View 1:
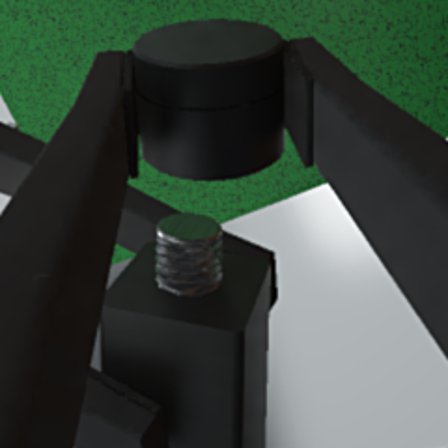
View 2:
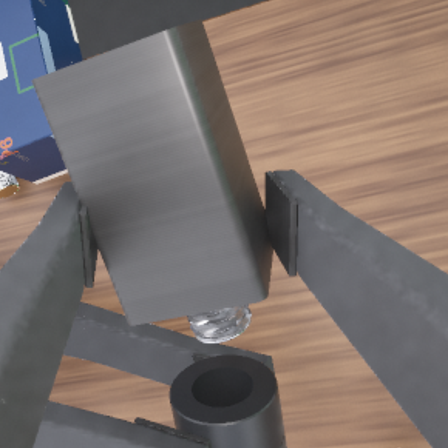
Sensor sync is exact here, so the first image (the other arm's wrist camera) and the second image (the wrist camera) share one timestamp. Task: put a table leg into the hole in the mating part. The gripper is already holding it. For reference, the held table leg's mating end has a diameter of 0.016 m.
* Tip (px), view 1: (189, 225)
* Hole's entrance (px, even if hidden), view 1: (212, 146)
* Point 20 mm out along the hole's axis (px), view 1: (216, 227)
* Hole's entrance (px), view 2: (222, 386)
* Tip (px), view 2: (223, 326)
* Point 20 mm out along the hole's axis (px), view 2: (211, 323)
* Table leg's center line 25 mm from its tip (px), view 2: (191, 238)
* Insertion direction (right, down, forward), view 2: [0.18, 0.95, 0.24]
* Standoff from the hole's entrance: 23.9 mm
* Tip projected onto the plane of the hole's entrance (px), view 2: (236, 406)
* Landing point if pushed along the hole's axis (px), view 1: (183, 133)
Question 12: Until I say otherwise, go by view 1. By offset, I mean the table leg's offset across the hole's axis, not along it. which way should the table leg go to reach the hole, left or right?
right
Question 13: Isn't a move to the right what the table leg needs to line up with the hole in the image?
Yes
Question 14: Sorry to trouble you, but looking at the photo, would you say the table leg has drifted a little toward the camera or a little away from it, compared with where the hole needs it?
away
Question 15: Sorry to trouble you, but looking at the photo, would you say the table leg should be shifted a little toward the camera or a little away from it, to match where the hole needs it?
toward
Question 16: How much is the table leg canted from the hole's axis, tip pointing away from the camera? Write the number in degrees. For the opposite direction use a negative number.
8.7
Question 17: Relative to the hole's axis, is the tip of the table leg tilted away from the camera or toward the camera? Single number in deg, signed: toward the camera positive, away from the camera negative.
-8.7
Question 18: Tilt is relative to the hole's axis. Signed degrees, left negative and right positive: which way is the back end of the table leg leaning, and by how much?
-3.6°
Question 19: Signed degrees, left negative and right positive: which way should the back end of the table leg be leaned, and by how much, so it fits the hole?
+3.6°
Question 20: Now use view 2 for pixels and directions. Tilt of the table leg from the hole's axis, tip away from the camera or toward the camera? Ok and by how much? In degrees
1.4 deg toward
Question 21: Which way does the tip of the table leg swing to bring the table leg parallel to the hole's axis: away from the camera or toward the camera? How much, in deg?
1.4 deg away
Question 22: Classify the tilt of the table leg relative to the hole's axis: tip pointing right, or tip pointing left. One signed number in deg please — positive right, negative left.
9.4
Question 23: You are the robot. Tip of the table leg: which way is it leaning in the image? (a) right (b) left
a
